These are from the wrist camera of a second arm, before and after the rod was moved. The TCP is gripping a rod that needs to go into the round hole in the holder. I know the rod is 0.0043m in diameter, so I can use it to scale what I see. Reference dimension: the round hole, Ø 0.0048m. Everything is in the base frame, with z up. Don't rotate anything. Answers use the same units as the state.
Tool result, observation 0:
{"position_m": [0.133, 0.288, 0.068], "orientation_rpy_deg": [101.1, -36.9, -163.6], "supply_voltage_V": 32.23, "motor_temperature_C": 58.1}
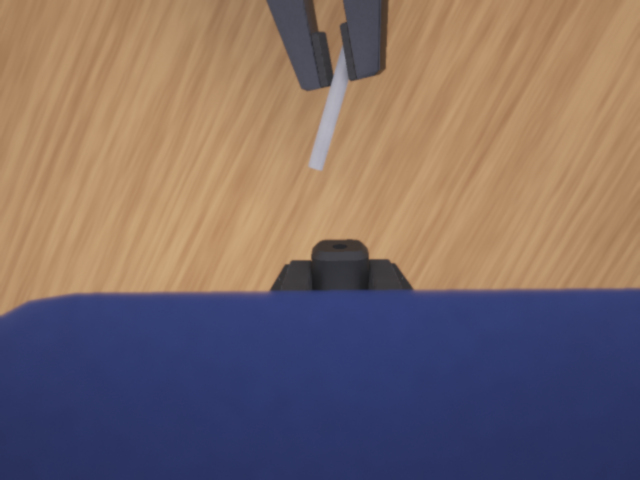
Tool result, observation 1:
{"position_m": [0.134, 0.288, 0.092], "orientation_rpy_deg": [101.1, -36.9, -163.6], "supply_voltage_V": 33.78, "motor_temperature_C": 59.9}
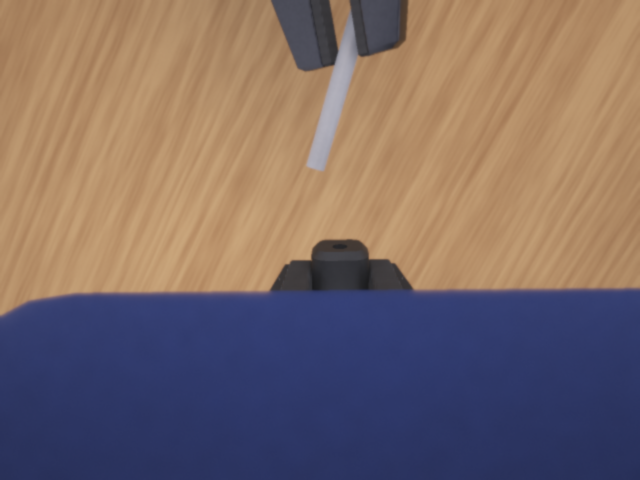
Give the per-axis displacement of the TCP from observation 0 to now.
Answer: [0.001, 0.000, 0.024]

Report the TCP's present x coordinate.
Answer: 0.134 m

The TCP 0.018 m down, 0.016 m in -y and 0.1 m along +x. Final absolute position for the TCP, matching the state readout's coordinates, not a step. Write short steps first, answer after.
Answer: Now at [0.134, 0.288, 0.092]
Move by [0.100, -0.016, -0.018]
x: 0.134 + 0.100 = 0.234
y: 0.288 - 0.016 = 0.272
z: 0.092 - 0.018 = 0.074
Answer: [0.234, 0.272, 0.074]
